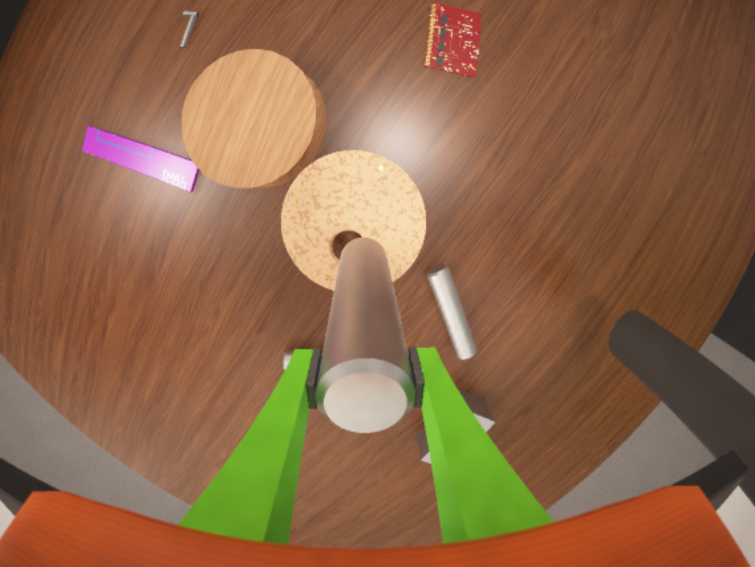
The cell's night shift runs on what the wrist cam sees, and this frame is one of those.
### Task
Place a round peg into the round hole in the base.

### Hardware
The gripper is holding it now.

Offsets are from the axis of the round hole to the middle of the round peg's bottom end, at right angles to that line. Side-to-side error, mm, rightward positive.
10.3 mm
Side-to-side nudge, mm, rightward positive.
-10.3 mm
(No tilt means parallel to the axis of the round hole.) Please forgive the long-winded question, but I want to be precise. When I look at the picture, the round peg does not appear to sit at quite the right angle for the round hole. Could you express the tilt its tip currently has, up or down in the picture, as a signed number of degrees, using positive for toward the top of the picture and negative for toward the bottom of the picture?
+3°
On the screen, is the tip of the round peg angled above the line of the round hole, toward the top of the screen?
Yes
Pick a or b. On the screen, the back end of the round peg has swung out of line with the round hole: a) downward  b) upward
a
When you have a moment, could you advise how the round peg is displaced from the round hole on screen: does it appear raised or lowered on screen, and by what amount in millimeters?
Raised, 15.6 mm
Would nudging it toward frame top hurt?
Yes
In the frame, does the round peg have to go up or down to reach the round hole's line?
It has to go down in the frame.
